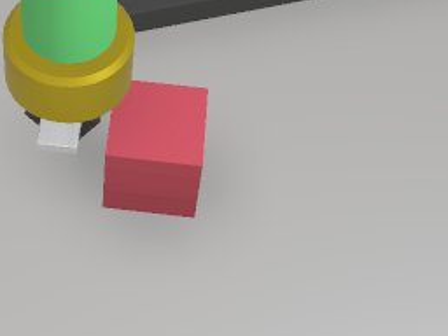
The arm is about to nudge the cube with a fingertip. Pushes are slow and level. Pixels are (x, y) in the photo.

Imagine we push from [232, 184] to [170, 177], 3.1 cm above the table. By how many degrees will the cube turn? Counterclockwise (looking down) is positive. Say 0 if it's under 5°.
-20
